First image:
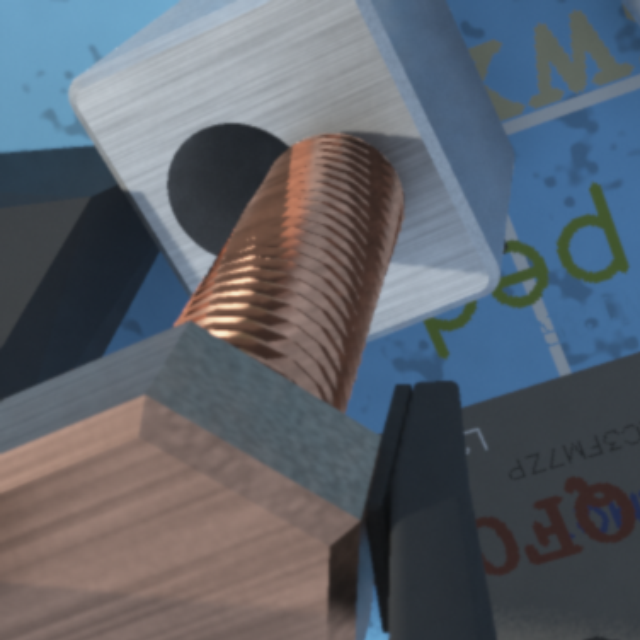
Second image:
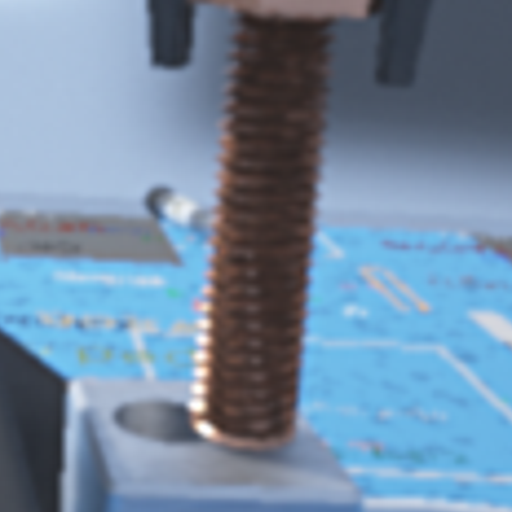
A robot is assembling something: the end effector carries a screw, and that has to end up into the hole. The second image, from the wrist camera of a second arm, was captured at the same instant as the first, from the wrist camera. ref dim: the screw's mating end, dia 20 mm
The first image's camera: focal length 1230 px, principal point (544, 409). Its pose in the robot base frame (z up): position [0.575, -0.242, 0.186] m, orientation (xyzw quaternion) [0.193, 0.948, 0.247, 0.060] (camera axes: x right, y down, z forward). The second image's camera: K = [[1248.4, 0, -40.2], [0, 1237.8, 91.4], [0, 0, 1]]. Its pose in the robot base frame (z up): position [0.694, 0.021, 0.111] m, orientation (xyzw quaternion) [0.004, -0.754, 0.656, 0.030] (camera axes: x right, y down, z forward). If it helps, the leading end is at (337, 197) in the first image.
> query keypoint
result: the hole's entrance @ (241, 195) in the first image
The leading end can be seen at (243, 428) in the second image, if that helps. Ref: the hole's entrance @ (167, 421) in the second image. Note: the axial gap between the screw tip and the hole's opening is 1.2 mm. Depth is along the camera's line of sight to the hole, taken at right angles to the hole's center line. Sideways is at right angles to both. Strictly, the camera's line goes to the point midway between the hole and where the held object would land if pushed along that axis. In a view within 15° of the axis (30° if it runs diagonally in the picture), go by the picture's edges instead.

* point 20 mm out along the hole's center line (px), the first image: (205, 247)
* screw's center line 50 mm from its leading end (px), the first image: (266, 354)
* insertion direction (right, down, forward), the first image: [0.02, -0.49, 0.87]
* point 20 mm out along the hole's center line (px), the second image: (174, 321)
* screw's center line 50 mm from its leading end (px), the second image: (268, 169)
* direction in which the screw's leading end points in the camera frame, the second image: [-0.06, 0.99, 0.14]
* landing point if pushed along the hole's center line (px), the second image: (242, 435)
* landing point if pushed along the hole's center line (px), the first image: (339, 194)
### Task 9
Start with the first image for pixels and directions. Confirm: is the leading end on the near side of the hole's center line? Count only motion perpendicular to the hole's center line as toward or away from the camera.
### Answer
yes
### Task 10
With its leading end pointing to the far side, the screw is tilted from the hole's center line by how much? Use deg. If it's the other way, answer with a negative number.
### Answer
1
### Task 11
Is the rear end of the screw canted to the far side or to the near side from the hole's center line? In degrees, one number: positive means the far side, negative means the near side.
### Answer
-1
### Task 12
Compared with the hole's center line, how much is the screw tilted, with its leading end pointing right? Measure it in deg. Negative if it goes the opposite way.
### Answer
0
